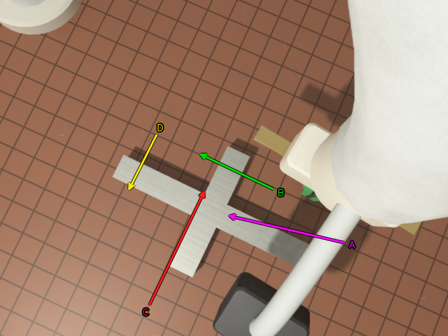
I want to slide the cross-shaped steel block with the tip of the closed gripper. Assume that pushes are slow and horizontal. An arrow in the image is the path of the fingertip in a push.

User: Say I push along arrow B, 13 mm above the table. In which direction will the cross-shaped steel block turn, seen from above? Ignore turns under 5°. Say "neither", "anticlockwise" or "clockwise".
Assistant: anticlockwise
